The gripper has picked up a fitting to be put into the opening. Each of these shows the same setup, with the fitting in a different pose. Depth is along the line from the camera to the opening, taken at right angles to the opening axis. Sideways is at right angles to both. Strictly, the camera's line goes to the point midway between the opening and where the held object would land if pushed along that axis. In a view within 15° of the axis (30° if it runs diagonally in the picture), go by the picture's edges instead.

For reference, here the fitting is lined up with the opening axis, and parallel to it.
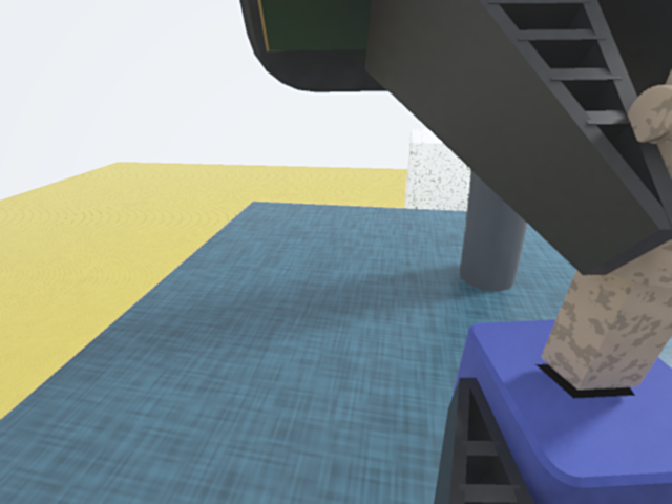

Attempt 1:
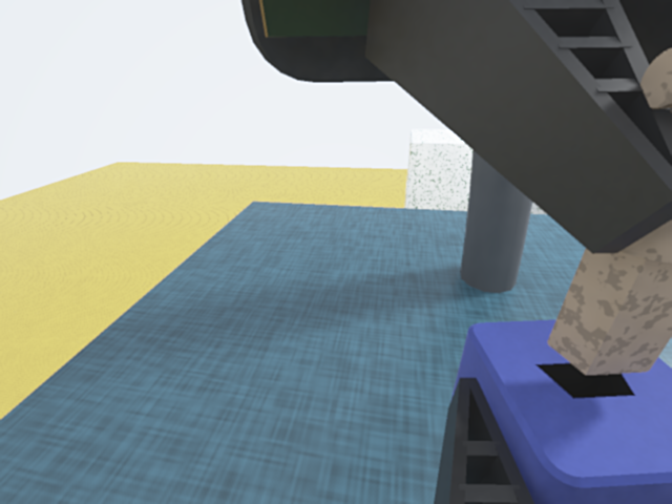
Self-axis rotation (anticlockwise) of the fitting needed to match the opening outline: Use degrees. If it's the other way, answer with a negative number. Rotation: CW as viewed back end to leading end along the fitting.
0

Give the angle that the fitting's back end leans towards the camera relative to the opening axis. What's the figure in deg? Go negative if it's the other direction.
0
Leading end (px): [600, 357]
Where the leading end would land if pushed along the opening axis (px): [588, 379]

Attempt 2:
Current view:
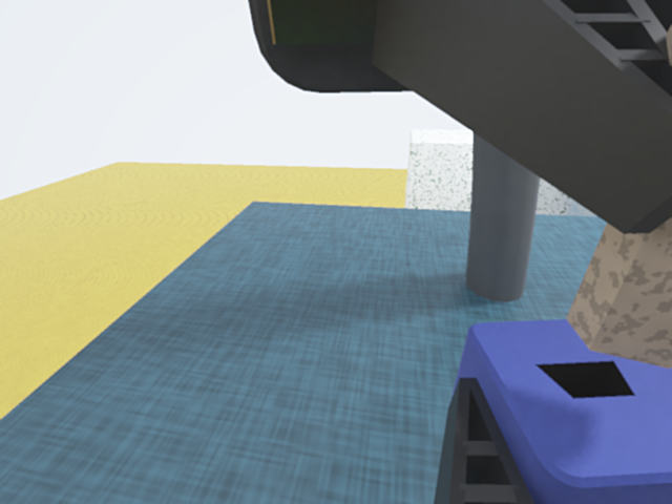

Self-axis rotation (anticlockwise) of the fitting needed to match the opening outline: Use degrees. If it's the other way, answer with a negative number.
25

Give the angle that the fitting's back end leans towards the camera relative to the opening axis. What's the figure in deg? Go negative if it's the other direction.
0
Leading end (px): [621, 344]
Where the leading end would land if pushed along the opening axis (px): [600, 381]

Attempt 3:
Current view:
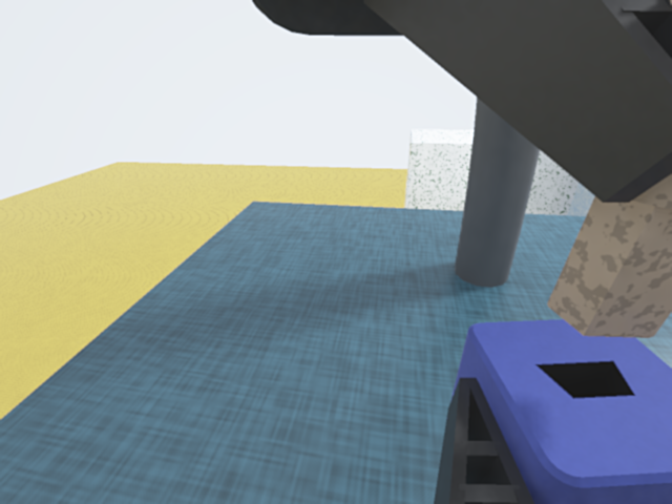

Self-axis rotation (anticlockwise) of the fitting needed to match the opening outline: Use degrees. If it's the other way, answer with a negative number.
5

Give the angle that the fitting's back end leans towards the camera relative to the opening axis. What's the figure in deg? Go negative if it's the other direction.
1
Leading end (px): [602, 321]
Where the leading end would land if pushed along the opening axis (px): [576, 374]

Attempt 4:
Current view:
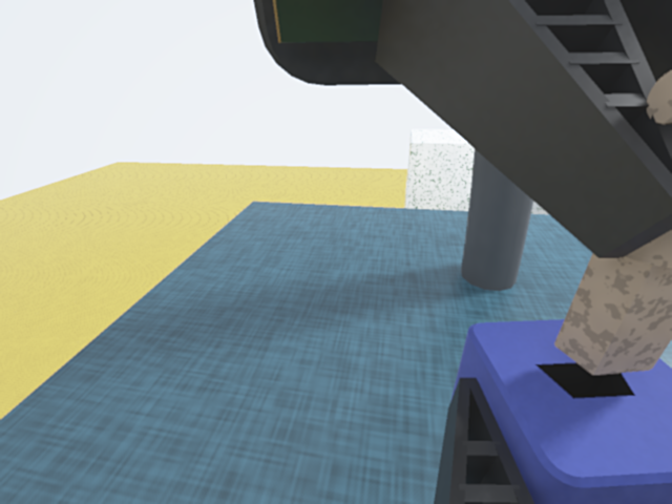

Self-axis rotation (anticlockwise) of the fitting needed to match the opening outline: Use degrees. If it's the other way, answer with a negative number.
-2

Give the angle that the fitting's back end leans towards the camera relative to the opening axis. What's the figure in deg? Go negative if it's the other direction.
0
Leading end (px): [605, 357]
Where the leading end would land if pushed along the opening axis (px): [597, 371]

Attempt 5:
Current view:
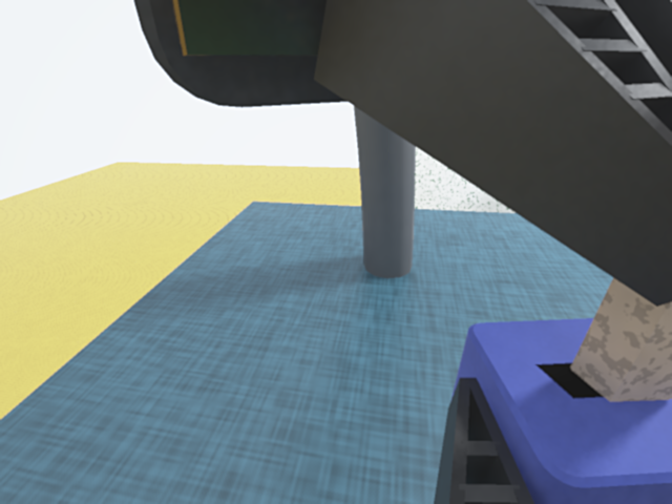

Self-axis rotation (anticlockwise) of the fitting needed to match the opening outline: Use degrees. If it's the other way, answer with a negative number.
1

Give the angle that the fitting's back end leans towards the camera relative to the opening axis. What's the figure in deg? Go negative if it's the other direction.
0
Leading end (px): [623, 384]
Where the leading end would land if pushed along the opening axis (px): [623, 384]
